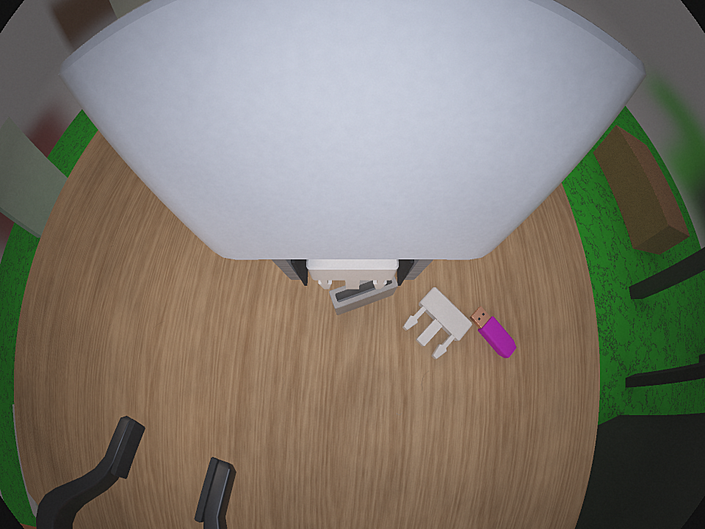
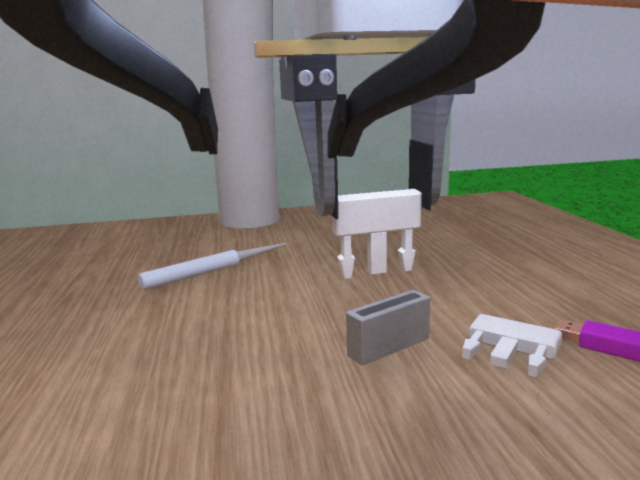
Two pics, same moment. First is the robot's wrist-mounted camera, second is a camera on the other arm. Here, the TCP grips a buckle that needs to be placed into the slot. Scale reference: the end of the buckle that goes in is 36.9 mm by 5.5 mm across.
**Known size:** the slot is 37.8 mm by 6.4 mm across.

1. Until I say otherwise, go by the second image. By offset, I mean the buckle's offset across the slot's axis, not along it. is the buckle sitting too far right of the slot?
no

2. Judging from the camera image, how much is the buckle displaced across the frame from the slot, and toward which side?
5.9 mm toward the left

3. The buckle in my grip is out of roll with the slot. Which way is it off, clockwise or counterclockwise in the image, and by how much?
Clockwise, by 20°.

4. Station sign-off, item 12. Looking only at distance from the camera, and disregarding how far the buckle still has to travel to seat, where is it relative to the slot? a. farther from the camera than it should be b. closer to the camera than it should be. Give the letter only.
b
